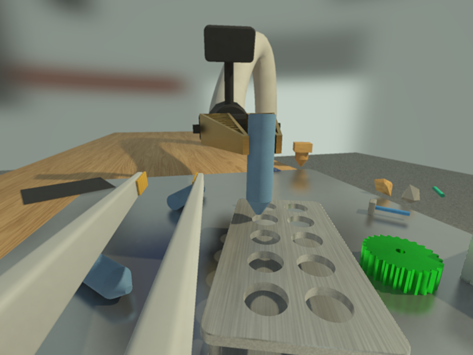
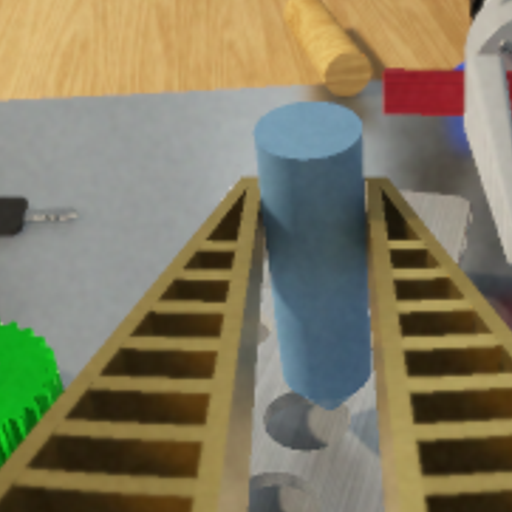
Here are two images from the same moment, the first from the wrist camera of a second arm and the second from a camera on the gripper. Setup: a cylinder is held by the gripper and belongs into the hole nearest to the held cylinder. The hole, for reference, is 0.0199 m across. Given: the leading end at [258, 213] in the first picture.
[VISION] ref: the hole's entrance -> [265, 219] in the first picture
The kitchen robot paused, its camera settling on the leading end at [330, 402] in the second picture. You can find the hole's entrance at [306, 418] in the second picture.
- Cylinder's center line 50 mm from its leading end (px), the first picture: [260, 148]
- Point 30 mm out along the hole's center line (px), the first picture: [266, 182]
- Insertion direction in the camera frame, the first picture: [0.00, 0.97, 0.26]
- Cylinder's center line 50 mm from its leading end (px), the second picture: [315, 231]
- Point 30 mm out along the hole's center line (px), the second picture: [299, 321]
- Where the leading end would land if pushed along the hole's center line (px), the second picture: [331, 417]
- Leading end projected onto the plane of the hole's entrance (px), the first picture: [258, 219]

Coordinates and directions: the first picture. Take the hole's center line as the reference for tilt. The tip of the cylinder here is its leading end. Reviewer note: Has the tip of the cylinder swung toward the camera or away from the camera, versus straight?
The tip has swung 3.5° toward the camera.

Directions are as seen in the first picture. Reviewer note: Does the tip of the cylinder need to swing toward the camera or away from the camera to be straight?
The tip needs to swing 3.5° away from the camera.

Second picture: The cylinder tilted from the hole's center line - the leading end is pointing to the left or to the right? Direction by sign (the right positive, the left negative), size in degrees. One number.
+1.4

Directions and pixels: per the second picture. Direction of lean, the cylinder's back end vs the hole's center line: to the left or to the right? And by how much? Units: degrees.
Left, 1.4 deg
